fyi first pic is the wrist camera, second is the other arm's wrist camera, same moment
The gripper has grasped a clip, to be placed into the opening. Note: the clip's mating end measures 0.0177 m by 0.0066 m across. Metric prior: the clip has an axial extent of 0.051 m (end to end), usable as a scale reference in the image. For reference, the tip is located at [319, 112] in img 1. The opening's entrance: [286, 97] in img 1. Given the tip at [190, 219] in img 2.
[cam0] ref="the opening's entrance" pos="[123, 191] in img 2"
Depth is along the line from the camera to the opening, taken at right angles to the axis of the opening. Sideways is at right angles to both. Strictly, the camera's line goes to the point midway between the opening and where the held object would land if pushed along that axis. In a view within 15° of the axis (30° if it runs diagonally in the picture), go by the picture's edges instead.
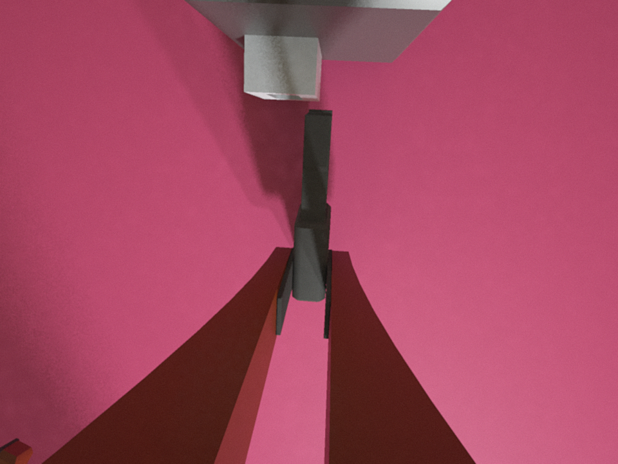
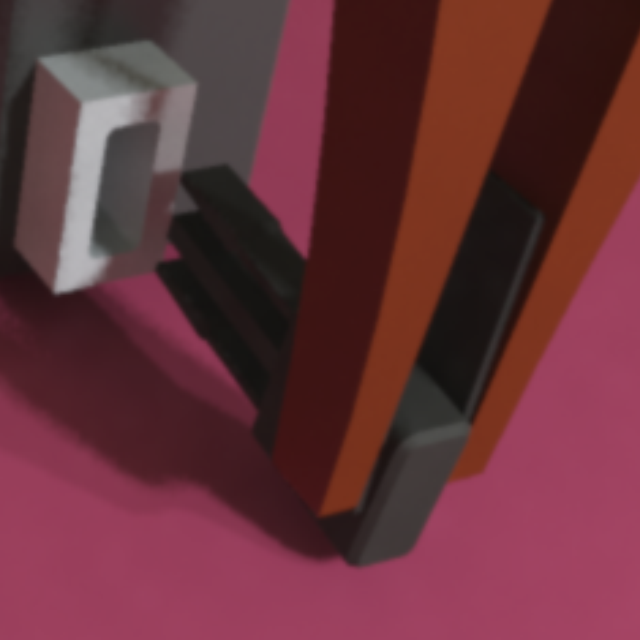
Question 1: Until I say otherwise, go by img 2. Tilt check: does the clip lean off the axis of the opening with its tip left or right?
Right
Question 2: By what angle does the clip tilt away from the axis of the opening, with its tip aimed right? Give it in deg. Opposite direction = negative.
5
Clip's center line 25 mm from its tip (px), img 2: [291, 349]
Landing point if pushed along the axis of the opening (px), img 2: [177, 206]
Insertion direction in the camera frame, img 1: [0.05, -0.97, -0.25]
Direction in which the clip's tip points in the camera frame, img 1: [0.05, -0.93, -0.37]
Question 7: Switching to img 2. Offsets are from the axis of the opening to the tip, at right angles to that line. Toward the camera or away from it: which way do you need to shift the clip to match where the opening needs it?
Toward
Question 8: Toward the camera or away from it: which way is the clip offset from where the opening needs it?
Away
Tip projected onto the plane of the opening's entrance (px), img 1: [320, 99]
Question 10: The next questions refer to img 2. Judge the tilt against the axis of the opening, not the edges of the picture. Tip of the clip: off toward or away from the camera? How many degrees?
Toward, 5°
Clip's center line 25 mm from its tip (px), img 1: [314, 204]
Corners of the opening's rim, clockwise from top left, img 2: [107, 128], [162, 118], [139, 250], [86, 260]
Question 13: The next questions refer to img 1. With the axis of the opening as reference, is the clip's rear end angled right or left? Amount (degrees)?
0°
